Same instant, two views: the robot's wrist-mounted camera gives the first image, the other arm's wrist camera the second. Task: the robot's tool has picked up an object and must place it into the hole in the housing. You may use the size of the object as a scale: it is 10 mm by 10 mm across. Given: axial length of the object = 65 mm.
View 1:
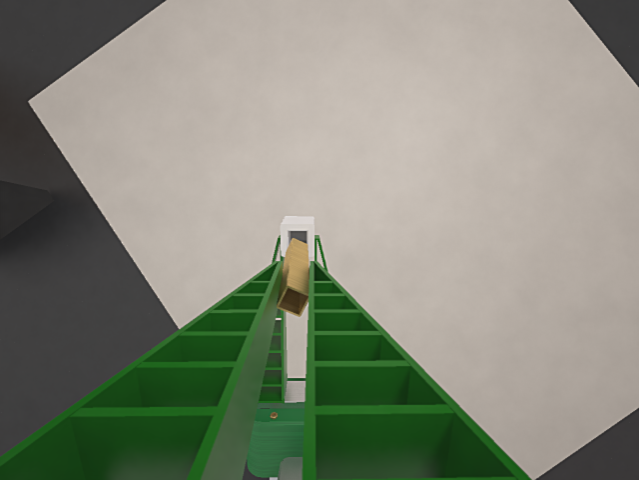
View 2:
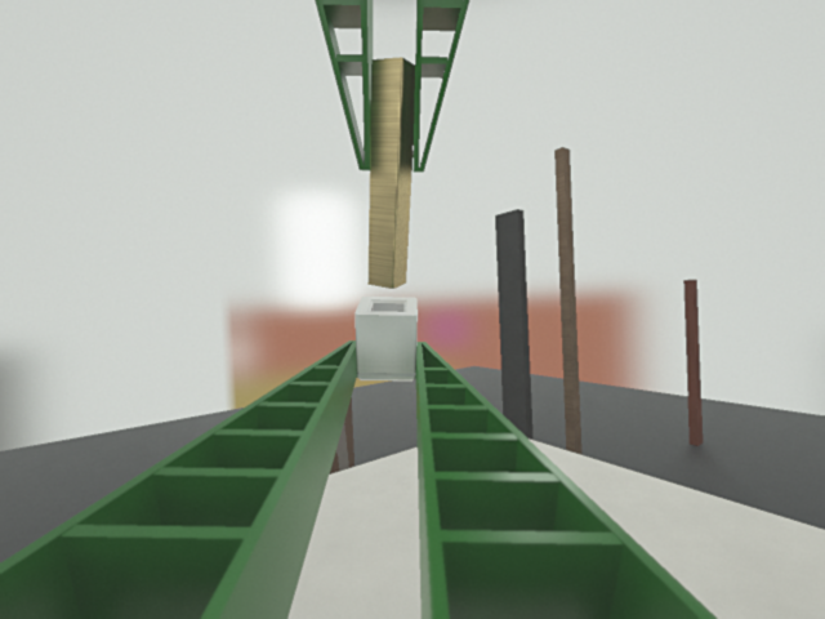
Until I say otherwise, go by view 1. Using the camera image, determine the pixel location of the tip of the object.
(296, 248)
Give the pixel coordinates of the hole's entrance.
(297, 240)
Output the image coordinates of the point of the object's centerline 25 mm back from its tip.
(295, 263)
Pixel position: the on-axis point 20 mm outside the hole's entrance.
(295, 250)
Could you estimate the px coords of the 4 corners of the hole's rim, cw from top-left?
(288, 231), (306, 231), (307, 249), (288, 249)
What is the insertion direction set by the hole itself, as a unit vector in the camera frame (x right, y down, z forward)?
[-0.02, -0.27, 0.96]
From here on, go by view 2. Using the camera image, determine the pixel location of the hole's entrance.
(387, 305)
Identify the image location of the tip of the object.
(387, 283)
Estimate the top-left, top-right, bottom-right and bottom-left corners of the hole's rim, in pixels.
(373, 300), (404, 300), (403, 310), (370, 310)
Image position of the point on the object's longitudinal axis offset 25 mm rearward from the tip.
(390, 207)
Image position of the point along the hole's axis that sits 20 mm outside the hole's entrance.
(387, 248)
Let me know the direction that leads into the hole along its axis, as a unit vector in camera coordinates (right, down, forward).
[-0.02, 0.95, 0.32]
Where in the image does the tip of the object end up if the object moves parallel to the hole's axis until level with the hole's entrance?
(387, 307)
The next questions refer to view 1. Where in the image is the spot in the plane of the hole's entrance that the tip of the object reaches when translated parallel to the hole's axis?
(297, 244)
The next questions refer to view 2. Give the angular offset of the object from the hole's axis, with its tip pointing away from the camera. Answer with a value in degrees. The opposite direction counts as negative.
0
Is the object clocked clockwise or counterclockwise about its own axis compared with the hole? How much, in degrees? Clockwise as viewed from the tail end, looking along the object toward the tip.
Clockwise, 26 deg
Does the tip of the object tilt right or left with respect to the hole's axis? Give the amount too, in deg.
Left, 2 deg
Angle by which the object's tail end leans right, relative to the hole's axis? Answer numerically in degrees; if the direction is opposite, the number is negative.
+2
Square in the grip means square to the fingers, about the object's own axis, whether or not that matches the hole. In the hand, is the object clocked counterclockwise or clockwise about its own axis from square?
Clockwise
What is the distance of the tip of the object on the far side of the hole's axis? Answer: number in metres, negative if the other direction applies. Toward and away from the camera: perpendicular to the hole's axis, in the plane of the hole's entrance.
-0.0024
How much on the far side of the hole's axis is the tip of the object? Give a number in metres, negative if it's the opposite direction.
-0.0024
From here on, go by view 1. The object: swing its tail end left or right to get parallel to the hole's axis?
Left
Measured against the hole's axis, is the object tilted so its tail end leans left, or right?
Right
